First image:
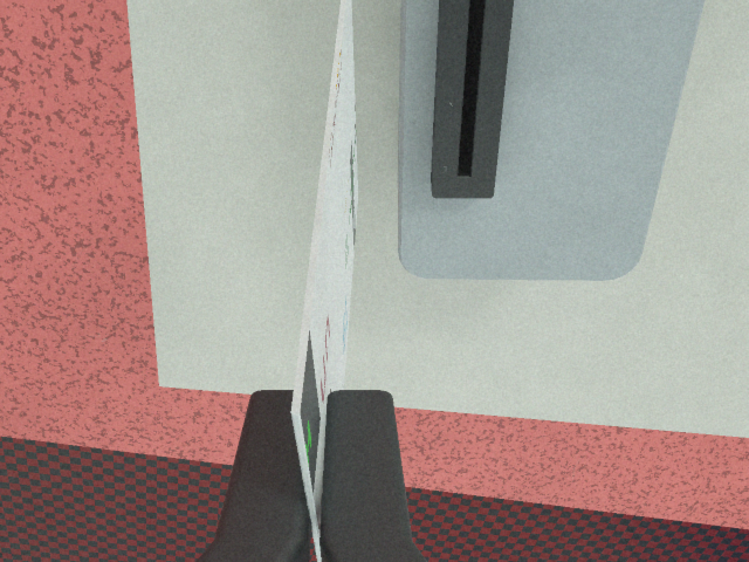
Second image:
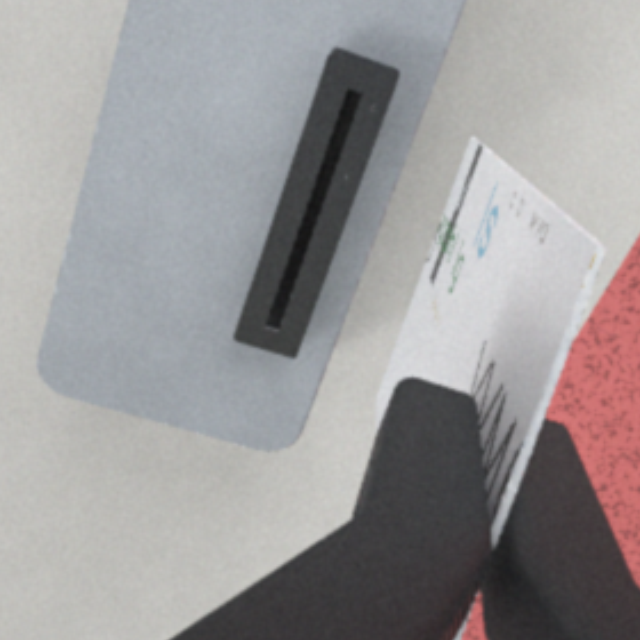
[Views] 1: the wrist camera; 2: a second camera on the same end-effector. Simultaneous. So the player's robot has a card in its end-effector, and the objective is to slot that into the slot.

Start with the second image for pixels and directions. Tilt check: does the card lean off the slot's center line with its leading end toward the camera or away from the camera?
Away
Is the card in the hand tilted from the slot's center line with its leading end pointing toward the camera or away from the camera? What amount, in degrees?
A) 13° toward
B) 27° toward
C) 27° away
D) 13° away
D
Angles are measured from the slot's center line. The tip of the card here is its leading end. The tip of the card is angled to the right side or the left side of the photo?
It is angled to the left side.
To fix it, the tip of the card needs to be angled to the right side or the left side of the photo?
It needs to be angled to the right side.
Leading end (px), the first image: (352, 95)
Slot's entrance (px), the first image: (473, 56)
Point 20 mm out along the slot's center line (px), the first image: (481, 98)
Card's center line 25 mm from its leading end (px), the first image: (344, 184)
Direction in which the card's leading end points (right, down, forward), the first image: [0.04, -0.77, 0.63]
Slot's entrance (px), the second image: (311, 215)
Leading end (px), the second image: (425, 268)
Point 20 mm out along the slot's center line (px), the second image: (291, 261)
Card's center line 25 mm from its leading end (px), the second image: (435, 311)
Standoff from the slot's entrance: 12.5 mm
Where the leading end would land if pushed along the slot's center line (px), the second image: (427, 240)
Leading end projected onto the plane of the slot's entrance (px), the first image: (355, 69)
